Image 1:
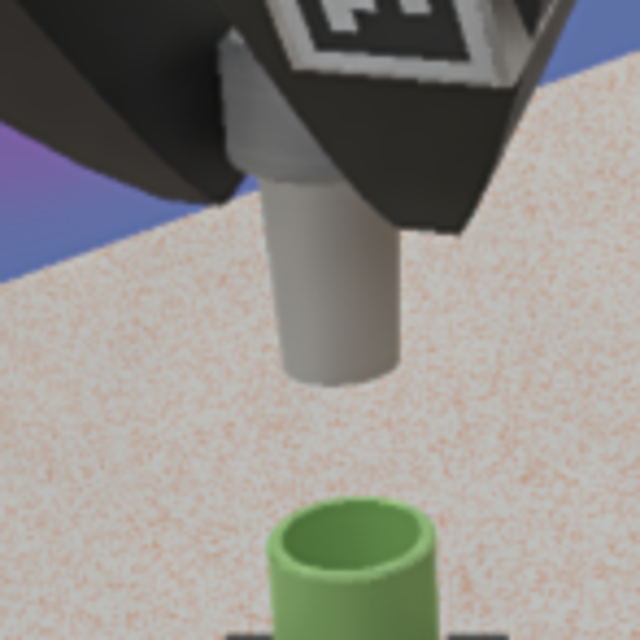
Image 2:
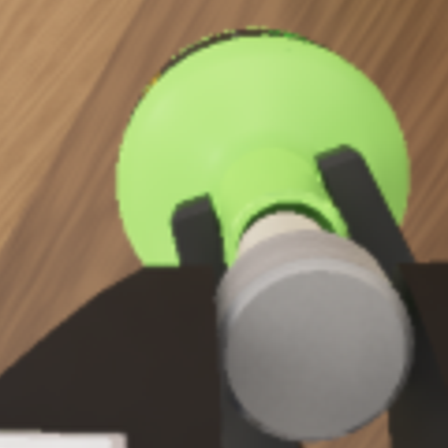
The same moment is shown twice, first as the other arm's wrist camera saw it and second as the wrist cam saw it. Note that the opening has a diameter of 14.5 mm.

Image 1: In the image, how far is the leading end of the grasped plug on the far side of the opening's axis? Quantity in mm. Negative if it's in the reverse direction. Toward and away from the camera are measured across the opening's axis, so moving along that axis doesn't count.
4.3
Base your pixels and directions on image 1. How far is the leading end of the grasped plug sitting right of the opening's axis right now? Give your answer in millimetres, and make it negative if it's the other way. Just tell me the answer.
0.0
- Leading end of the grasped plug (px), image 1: [341, 362]
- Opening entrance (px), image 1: [351, 534]
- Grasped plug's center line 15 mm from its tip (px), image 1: [332, 223]
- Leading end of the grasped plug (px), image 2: [284, 259]
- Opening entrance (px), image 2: [288, 250]
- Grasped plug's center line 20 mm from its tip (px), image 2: [301, 309]
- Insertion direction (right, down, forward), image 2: [-0.02, -0.11, 0.99]
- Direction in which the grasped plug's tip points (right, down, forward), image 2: [-0.02, -0.12, 0.99]
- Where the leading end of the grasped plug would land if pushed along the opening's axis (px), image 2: [273, 225]
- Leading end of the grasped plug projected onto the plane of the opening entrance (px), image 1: [350, 514]
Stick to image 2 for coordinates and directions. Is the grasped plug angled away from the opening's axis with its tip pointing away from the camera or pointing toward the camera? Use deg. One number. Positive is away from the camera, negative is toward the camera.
0
